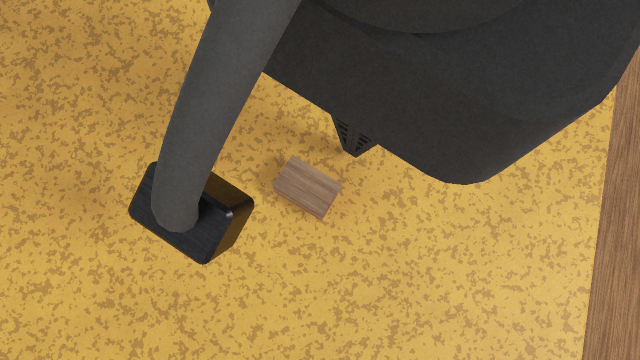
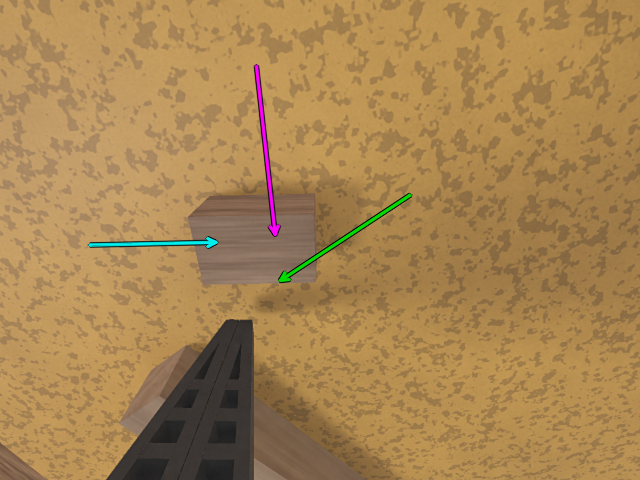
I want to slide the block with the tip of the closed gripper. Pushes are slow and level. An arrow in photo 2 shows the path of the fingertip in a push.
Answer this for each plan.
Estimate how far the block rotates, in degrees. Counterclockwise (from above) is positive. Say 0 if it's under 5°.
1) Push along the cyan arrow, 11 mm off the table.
0
